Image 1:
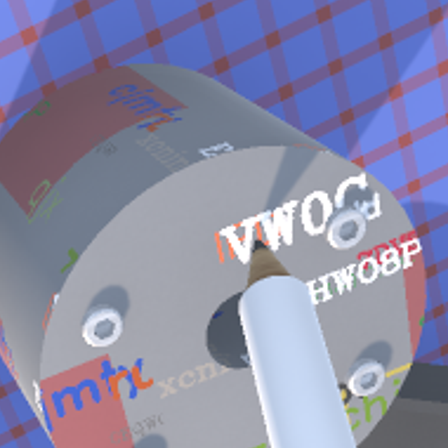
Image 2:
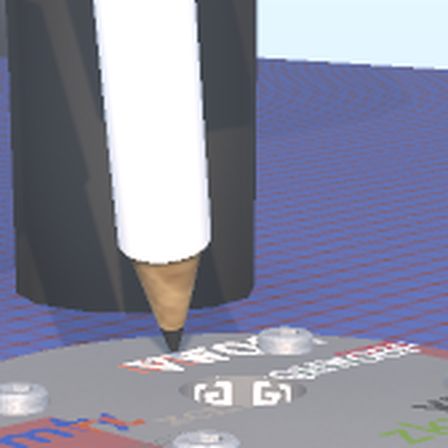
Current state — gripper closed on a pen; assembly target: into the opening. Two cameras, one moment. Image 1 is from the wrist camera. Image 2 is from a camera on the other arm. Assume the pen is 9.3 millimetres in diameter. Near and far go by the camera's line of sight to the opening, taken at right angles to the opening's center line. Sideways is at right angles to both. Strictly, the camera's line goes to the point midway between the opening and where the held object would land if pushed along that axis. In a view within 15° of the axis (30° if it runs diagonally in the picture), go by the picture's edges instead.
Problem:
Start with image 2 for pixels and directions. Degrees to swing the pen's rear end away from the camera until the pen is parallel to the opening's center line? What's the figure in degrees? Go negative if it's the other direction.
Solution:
21
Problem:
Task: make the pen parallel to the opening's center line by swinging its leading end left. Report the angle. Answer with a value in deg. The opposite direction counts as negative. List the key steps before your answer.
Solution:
Leading end at [174, 350]
30 mm back along its center line: [151, 81]
If it were straight, that would be at [175, 49]
The difference has a component of 21.6 px left
At about 10.33 px/mm, that's 21.6 / 10.33 = 2.1 mm
Its rear end leans asin(2.1 / 30) = 4° that way, so its leading end points right
Answer: 4
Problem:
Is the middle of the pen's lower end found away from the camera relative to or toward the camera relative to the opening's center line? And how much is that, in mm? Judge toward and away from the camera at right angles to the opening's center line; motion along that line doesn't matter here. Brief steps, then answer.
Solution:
Image 2: leading end at [174, 350], opening at [242, 390]
Image 1: leading end at [257, 241], opening at [246, 329]
Let g be the gap along the axis, d the offset away from image 2's camera, and s the offset to the right in image 2
s ≈ -7.0 mm
In image 2 it looks 4.1 mm out along the axis: 0.97 g + 0.23 d = 4.1
In image 1 it looks -9.6 mm across the axis (down is positive): -0.95 d - 0.3 s = -9.6
Solving: g = 1.3 mm, d = 12.3 mm
Answer: Away, 12.3 mm
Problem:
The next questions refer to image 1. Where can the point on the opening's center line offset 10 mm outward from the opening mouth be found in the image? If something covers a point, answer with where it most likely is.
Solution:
[276, 359]
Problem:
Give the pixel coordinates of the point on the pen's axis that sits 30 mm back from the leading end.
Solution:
[298, 392]
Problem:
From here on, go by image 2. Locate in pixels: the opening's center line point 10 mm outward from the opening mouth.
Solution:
[244, 288]
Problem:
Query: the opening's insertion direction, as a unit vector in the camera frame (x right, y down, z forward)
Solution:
[0.01, 0.93, 0.37]
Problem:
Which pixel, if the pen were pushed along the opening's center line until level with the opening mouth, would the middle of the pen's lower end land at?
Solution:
[174, 362]
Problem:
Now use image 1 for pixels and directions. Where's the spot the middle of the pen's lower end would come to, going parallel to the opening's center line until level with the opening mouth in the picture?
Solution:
[253, 238]
